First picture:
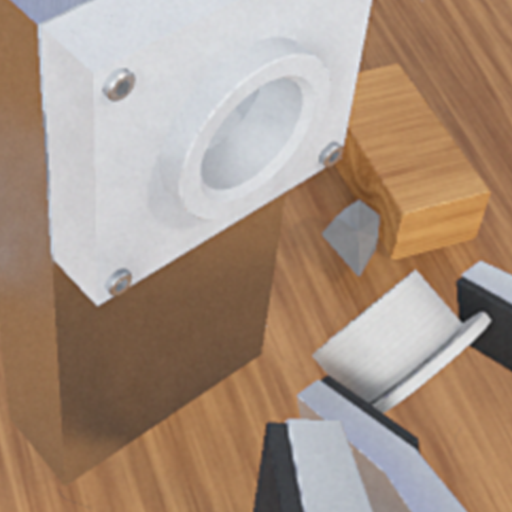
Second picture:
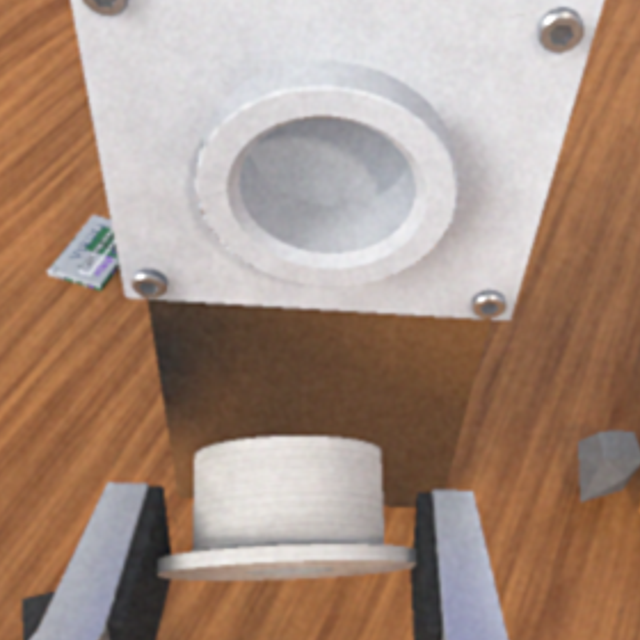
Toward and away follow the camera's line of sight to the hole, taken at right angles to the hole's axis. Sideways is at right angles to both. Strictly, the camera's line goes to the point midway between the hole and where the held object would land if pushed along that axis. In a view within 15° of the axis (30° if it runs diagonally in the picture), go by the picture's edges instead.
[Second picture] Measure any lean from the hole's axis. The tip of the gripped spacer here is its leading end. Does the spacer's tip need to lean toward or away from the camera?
It needs to lean away from the camera.
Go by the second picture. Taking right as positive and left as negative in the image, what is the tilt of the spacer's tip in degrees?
-5°
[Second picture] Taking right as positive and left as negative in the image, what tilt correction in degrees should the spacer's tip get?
5°
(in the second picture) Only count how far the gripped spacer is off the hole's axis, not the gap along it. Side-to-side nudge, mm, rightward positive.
3 mm
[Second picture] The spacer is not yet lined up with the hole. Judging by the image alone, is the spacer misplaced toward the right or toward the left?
Toward the left
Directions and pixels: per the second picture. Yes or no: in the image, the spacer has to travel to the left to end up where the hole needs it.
No
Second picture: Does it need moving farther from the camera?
No.
